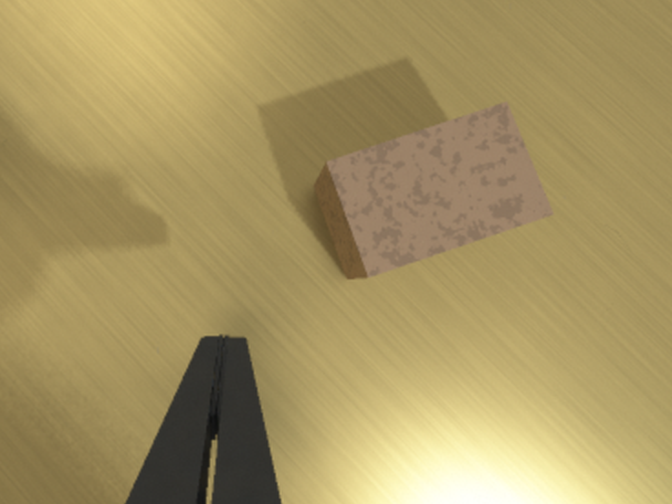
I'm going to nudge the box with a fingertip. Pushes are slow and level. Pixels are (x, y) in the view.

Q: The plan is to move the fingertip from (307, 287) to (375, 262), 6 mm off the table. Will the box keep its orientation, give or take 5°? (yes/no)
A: no
